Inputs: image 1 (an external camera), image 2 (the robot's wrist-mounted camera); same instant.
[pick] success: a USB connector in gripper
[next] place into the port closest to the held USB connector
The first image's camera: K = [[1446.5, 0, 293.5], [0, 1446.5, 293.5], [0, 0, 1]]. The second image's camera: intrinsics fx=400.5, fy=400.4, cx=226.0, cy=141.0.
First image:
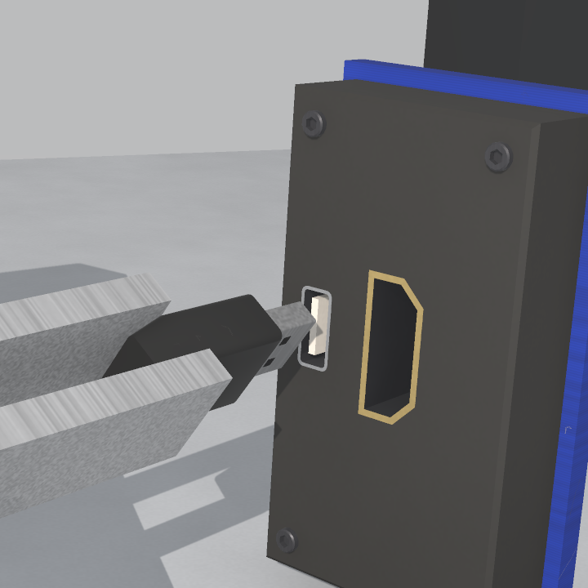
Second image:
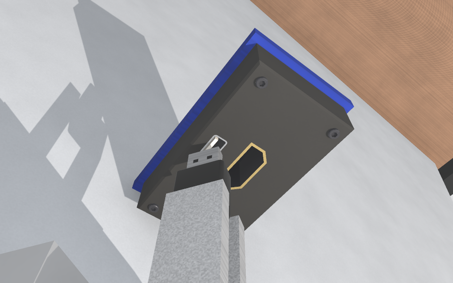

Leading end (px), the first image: [291, 334]
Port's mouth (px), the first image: [314, 328]
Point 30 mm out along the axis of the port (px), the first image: [188, 364]
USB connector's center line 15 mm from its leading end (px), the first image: [229, 352]
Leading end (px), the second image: [205, 154]
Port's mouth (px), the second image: [211, 150]
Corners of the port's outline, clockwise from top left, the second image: [215, 135], [226, 142], [207, 163], [196, 157]
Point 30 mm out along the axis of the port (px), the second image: [207, 203]
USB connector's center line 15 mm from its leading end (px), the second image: [203, 180]
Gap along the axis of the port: 3.8 mm
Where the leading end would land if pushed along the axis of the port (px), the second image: [206, 149]
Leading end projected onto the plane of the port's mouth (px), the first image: [305, 330]

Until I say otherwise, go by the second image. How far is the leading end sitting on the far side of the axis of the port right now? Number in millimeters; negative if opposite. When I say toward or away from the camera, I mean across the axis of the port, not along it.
-0.3

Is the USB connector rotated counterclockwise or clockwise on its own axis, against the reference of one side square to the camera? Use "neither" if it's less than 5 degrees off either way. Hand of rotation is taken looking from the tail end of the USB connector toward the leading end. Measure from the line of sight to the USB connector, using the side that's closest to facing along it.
Counterclockwise

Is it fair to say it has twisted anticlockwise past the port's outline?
No
